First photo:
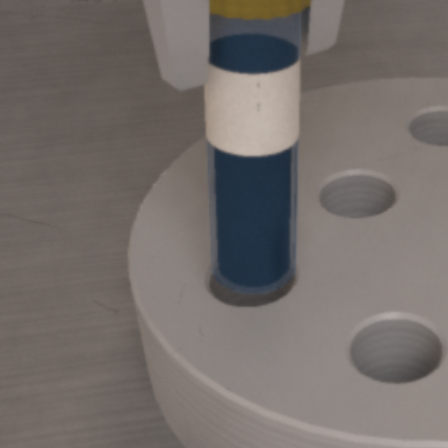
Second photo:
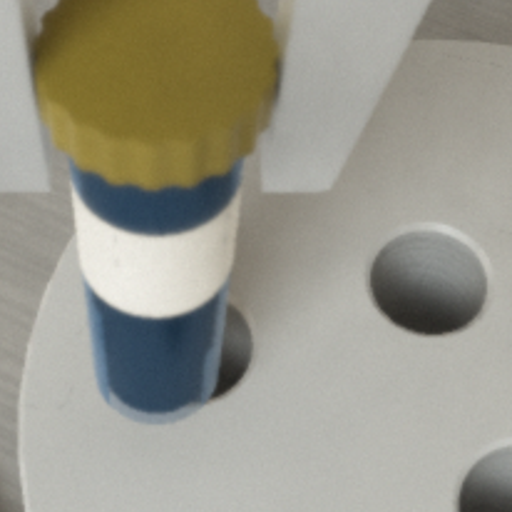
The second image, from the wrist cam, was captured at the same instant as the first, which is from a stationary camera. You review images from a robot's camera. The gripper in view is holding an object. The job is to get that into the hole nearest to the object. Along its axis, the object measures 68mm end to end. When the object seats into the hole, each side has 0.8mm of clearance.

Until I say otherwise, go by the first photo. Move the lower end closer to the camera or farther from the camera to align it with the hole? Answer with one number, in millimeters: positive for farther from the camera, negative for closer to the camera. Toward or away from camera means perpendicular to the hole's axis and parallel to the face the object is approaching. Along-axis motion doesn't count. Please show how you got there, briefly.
The first photo: lower end at (254,270), hole at (252,275)
The second photo: lower end at (156,369), hole at (190,343)
Let g be the gap along the axis, d the offset away from the first photo's camera, and s the offset to the right in the first photo
s ≈ 0.6 mm
In the first photo it looks 1.0 mm out along the axis: 0.78 g + 0.63 d = 1.0
In the second photo it looks -5.4 mm across the axis (right is positive): 0.6 d + 0.8 s = -5.4
Solving: g = 9.2 mm, d = -9.8 mm
Answer: 9.8
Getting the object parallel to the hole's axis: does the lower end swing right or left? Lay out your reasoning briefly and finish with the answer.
Lower end at (254,270)
50 mm back along its center line: (251,54)
If it were straight, that would be at (230,59)
The difference has a component of 21.6 px right
At about 5.46 px/mm, that's 21.6 / 5.46 = 4.0 mm
Its back end leans asin(4.0 / 50) = 5° that way, so its lower end points left
Answer: Right
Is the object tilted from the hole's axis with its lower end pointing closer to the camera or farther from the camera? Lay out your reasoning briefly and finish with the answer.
If it were straight, the object would be seen about 51° from end-on
It's seen about 53° from end-on
Its back end leans 53 - 51 = 2° farther from the camera, so its lower end points closer to the camera
Answer: Closer
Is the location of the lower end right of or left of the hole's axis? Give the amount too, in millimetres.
Right, 0.6 mm
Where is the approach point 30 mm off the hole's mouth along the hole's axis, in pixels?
(239,164)
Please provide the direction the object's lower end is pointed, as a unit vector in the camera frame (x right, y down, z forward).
[-0.07, 0.82, 0.56]
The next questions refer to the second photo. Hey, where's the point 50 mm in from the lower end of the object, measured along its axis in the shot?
(156,163)
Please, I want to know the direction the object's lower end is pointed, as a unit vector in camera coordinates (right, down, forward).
[0.00, 0.56, 0.83]
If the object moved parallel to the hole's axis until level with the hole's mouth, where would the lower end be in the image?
(161,395)
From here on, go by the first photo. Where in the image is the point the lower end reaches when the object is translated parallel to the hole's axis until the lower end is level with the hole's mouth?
(257,303)
